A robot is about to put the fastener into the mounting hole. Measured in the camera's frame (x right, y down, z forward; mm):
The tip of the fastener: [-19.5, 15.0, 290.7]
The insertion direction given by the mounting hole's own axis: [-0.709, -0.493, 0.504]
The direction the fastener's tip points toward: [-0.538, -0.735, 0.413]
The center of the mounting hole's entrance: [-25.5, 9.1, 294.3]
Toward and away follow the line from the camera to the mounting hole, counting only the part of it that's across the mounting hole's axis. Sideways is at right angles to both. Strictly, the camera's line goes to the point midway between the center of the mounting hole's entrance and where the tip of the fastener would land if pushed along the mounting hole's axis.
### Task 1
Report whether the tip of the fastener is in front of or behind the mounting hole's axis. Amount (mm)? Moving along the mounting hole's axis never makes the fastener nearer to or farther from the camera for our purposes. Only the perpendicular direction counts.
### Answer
Behind, 1.2 mm
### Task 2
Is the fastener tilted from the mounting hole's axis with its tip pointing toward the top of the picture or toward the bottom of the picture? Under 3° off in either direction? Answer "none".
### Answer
Up
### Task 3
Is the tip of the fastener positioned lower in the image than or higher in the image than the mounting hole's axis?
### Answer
Lower
